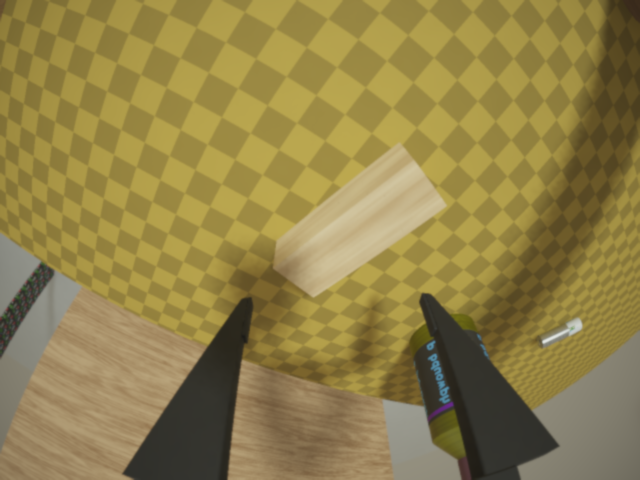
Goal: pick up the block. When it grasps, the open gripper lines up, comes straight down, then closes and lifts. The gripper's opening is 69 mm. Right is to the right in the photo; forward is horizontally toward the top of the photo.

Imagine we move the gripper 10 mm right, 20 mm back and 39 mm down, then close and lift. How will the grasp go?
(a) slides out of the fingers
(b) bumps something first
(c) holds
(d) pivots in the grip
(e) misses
a

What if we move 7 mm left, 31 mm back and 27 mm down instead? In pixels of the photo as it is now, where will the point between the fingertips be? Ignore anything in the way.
(318, 303)

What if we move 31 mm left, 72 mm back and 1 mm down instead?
(279, 381)
